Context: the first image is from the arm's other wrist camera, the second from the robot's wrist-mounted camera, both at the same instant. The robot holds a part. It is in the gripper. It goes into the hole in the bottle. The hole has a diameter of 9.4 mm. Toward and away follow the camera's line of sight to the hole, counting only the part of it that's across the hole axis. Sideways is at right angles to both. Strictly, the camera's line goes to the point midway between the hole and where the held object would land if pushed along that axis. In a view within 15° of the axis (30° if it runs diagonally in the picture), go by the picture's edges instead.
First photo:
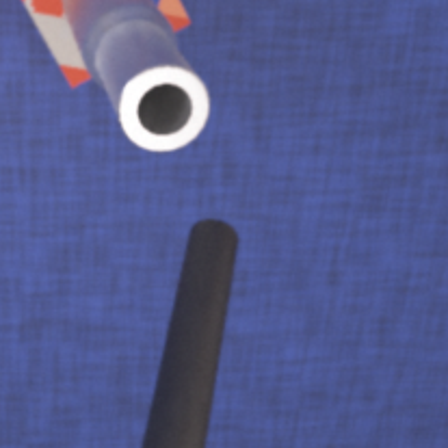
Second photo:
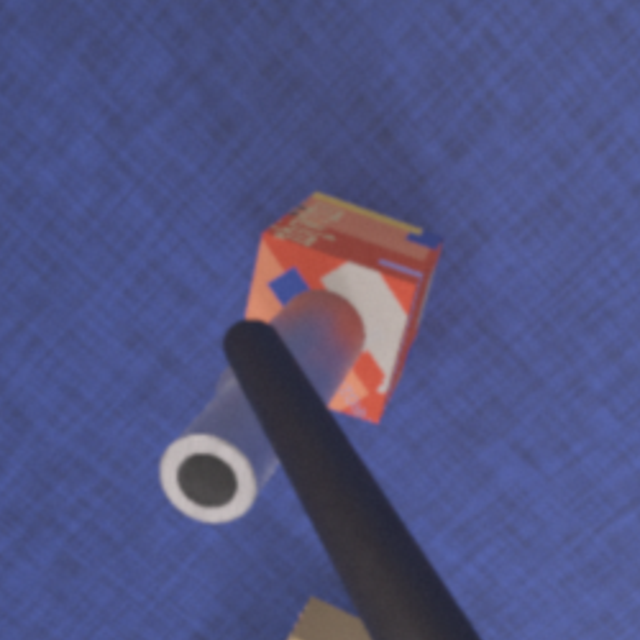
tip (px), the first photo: [213, 237]
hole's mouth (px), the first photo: [164, 109]
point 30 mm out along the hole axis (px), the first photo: [207, 183]
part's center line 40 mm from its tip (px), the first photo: [176, 430]
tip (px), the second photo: [252, 346]
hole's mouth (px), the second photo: [207, 481]
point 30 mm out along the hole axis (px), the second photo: [137, 571]
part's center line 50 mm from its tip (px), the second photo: [338, 492]
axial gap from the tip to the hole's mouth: 1.9 mm
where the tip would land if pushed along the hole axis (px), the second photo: [256, 342]
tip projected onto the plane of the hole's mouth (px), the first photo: [211, 232]

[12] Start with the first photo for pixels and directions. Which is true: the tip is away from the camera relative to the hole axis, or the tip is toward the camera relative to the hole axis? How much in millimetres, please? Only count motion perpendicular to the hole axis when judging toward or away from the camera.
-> away, 24.0 mm

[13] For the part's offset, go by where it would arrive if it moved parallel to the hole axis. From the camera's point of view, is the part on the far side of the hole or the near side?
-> The far side

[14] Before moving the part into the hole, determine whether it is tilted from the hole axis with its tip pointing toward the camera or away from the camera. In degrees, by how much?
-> toward, 5 degrees

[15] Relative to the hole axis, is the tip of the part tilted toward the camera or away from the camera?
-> toward

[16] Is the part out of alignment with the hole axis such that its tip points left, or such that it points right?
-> right

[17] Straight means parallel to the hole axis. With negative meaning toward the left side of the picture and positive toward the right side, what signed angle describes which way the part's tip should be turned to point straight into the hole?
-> -25°

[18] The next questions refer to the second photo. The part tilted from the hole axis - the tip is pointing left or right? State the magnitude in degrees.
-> left, 25 degrees

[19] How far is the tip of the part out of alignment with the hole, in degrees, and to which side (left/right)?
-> 25 degrees, left
